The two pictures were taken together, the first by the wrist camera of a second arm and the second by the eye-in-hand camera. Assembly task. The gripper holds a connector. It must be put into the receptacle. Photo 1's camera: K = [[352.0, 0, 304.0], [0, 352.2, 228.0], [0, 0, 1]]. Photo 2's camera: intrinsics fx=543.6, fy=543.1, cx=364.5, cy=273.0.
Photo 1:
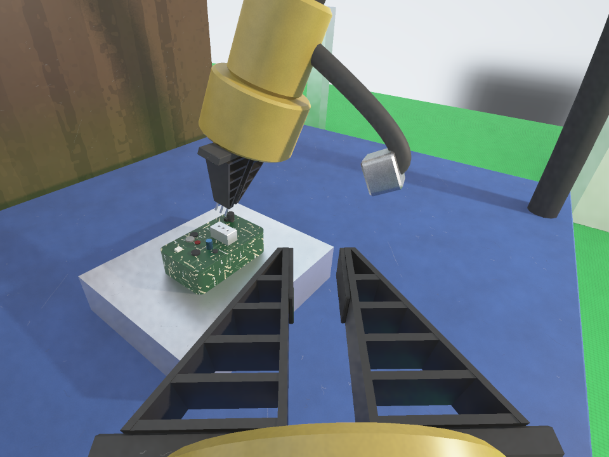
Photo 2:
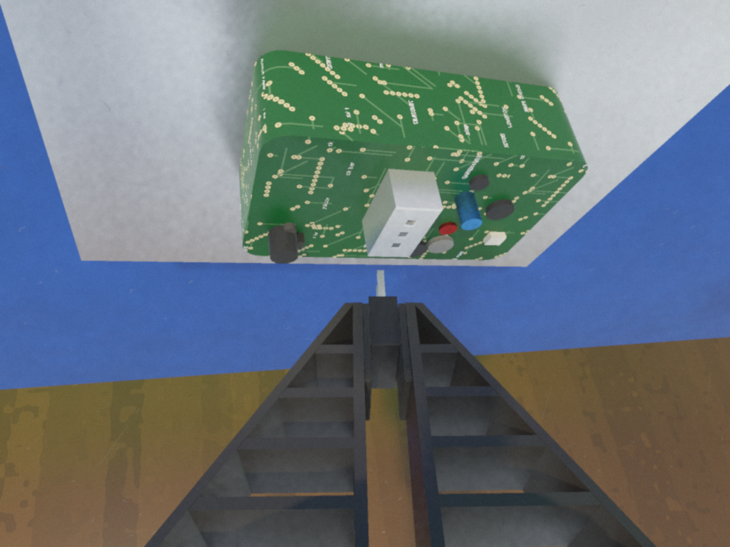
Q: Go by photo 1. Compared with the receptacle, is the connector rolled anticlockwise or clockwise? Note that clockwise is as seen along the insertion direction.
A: Anticlockwise
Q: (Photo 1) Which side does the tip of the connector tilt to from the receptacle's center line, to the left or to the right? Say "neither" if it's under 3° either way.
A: Left
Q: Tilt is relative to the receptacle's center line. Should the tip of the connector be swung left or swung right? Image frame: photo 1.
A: It should be swung right.
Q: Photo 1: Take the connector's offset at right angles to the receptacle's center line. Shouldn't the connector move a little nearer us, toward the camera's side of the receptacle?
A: Yes
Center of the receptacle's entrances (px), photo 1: [223, 228]
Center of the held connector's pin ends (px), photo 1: [220, 212]
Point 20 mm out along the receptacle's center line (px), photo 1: [221, 208]
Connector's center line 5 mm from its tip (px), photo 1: [221, 208]
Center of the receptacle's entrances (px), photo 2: [403, 235]
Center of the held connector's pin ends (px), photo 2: [379, 287]
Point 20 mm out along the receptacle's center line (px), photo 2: [419, 312]
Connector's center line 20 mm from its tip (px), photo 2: [383, 356]
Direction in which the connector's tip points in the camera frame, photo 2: [-0.02, -0.72, 0.70]
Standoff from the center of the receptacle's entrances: 0.0100 m
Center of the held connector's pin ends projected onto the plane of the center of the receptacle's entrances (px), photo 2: [373, 251]
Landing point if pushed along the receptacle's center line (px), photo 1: [221, 222]
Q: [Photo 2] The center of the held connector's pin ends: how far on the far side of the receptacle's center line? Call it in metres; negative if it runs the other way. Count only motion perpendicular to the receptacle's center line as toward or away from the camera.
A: 0.0051
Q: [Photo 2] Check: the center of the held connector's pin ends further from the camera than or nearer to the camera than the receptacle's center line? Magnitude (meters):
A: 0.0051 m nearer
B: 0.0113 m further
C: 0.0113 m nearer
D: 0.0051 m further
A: D
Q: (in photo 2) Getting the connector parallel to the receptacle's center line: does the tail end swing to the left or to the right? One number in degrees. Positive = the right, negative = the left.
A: 4
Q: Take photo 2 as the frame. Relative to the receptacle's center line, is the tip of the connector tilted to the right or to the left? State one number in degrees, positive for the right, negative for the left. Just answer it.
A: 4
